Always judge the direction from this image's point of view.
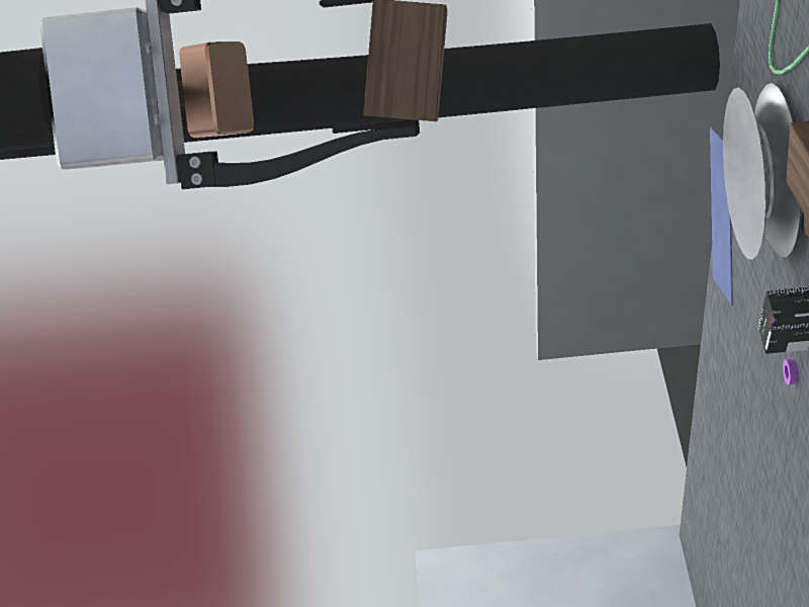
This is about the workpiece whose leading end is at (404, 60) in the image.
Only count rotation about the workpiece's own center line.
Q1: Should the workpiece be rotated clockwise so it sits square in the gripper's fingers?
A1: no
